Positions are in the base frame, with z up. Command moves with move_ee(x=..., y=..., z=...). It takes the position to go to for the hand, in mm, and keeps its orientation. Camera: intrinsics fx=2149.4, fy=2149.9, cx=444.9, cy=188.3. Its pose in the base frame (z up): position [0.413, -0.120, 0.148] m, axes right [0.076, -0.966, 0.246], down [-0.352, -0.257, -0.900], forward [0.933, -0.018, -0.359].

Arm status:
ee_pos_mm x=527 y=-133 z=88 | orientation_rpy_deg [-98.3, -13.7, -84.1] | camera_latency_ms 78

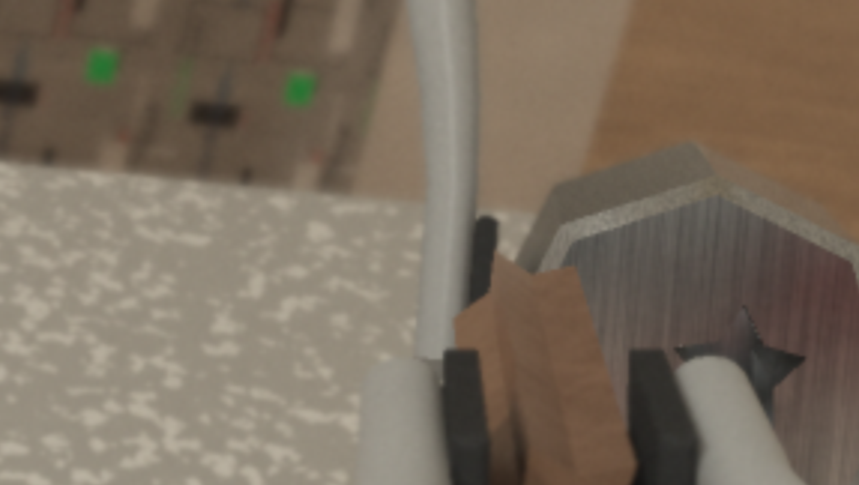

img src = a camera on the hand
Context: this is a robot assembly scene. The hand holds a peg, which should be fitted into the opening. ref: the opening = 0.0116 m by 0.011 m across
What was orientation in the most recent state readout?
[-98.3, -13.7, -84.1]
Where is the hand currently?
x=527 y=-133 z=88
